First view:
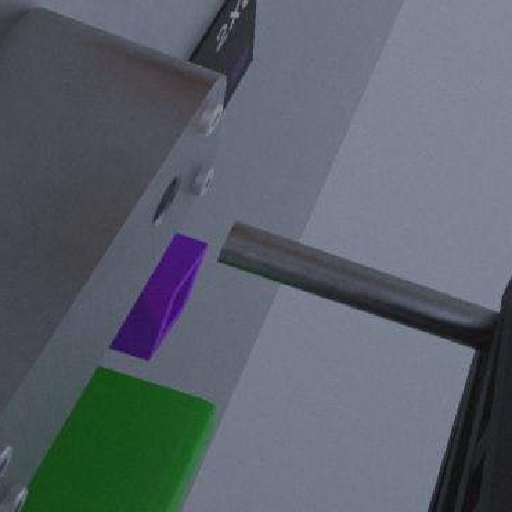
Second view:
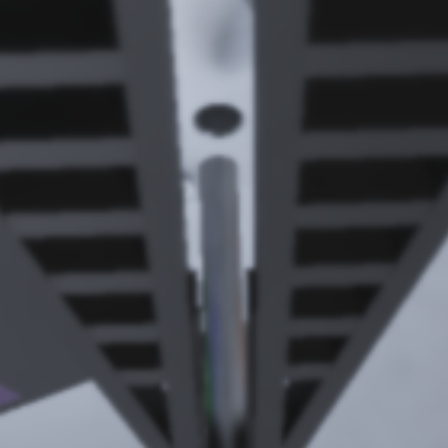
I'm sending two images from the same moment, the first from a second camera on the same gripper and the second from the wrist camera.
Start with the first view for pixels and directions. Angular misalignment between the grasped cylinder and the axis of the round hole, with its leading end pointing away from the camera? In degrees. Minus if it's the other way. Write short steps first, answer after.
If it were straight, the grasped cylinder would be seen about 83° from end-on
It's seen about 83° from end-on
Its back end leans 83 - 83 = 0°
Final answer: 0
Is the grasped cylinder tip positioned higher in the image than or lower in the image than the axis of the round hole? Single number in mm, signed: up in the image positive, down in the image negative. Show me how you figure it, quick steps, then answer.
Leading end at (227, 241), round hole at (166, 200)
Gap along the axis ≈ 9.0 mm
Pushed straight in, it lands at (155, 216)
Its miss has a component of 18.8 px down in the image
Scale that way ≈ 8.92 px/mm
Offset = 18.8 / 8.92 = 2.1 mm
Final answer: -2.1
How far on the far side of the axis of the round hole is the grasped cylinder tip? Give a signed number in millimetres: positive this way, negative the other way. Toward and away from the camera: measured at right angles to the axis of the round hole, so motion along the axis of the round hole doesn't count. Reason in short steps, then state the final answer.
The first view: leading end at (227, 241), round hole at (166, 200)
The second view: leading end at (218, 167), round hole at (218, 120)
Let g be the gap along the axis, d the offset away from the first view's camera, and s the offset downward in the first view
s ≈ 2.1 mm
In the first view it looks 8.5 mm out along the axis: 0.98 g + 0.19 d = 8.5
In the second view it looks -0.2 mm across the axis (right is positive): -0.66 d - 0.75 s = -0.2
Solving: g = 9.1 mm, d = -2.1 mm
Final answer: -2.1
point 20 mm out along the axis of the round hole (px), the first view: (321, 254)
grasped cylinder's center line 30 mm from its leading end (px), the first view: (456, 320)
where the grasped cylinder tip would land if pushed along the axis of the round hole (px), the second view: (216, 105)
